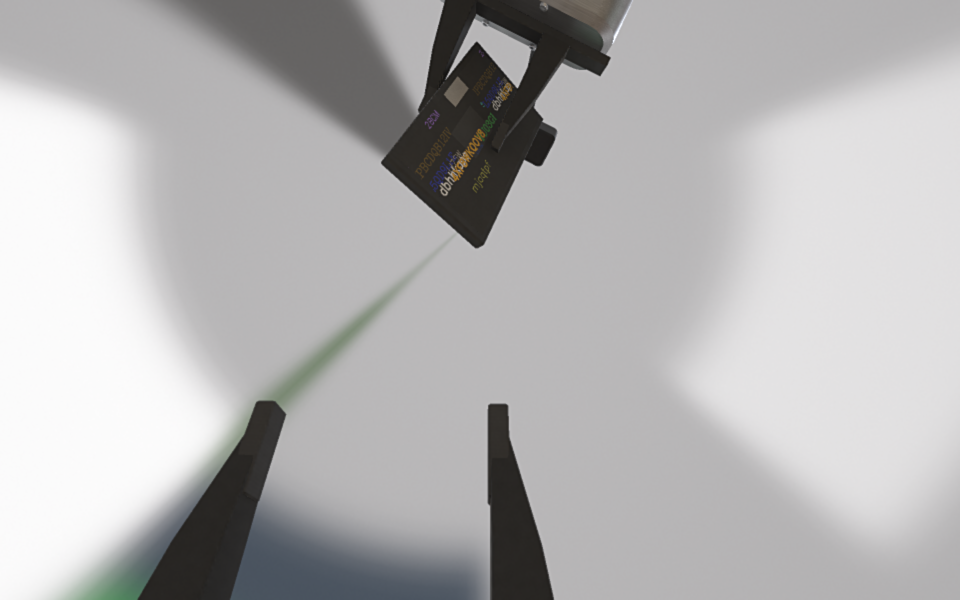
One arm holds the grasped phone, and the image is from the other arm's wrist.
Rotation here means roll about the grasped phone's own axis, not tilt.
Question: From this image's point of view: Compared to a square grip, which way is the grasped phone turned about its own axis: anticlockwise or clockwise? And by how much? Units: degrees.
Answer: Clockwise, 25°
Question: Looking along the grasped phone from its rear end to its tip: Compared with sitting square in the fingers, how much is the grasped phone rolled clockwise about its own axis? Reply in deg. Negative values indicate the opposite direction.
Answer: -25
